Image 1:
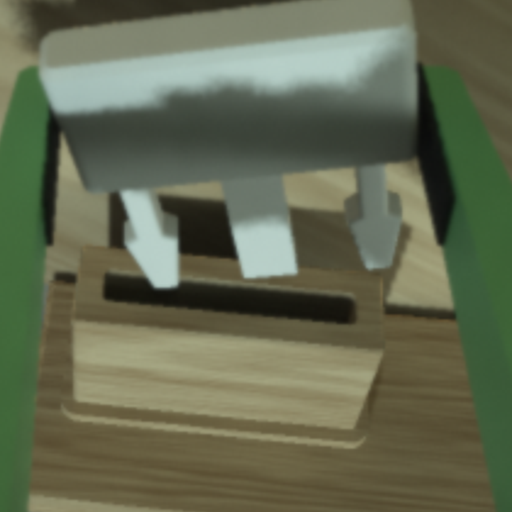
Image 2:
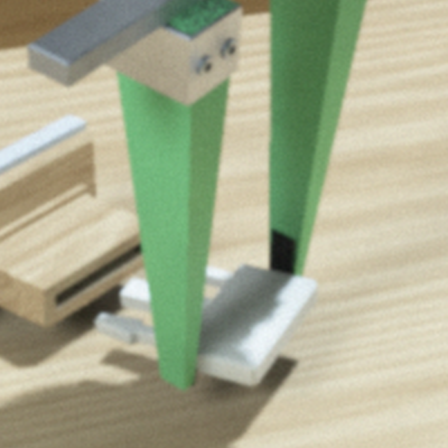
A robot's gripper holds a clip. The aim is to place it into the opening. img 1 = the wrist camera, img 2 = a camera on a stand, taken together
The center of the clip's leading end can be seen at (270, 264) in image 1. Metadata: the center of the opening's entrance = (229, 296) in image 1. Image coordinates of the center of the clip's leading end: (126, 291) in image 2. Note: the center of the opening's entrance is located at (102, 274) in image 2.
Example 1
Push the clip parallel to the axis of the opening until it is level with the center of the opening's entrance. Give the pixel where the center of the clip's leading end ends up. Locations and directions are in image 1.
(260, 311)
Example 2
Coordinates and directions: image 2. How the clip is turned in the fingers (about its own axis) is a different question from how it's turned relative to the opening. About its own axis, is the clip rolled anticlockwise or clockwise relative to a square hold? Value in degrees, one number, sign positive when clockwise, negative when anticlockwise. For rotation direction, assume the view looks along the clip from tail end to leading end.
0
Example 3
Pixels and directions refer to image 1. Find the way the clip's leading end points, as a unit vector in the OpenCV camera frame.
[0.18, 0.64, 0.75]
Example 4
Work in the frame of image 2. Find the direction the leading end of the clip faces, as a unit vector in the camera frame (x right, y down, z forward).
[-0.92, -0.20, 0.34]
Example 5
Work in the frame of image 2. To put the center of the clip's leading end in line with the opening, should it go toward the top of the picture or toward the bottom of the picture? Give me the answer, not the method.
Up
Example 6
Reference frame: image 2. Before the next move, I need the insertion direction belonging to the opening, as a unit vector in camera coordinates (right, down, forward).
[-0.82, -0.30, 0.49]
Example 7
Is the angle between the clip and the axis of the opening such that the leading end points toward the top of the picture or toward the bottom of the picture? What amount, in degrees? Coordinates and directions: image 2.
9° down
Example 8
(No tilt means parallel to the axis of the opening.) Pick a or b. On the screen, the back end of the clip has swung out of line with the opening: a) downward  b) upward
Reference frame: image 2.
b
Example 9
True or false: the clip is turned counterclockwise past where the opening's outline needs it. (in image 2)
True
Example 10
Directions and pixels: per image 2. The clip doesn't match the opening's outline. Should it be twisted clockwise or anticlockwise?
clockwise
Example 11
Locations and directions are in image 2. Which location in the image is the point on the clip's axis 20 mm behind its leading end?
(194, 309)
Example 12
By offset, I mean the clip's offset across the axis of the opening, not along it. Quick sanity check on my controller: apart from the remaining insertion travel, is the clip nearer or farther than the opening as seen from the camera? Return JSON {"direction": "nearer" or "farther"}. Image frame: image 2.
{"direction": "nearer"}
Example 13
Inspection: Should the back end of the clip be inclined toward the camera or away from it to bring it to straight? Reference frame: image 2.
The back end should be inclined 9° toward the camera.
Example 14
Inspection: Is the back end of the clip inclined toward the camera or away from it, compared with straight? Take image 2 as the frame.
The back end is inclined 9° away from the camera.
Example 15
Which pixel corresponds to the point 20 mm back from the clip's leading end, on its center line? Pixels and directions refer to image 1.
(251, 176)
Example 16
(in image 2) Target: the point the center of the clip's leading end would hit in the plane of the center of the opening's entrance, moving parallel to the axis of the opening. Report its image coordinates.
(90, 275)
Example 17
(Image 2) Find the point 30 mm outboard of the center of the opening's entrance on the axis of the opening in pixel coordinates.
(189, 313)
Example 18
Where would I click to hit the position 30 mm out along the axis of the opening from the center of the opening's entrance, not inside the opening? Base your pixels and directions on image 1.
(250, 172)
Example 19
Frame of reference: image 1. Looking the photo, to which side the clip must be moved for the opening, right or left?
Left
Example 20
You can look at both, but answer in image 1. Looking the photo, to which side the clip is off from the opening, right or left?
Right
